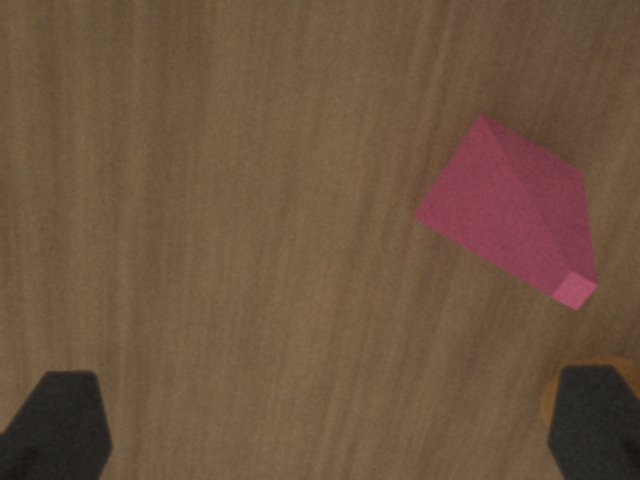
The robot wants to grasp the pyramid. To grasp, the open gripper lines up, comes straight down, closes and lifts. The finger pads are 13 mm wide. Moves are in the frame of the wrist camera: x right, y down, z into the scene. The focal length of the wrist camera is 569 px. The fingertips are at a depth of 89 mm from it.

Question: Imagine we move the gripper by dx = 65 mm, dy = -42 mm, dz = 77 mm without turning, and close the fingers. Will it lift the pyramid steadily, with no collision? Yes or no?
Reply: No
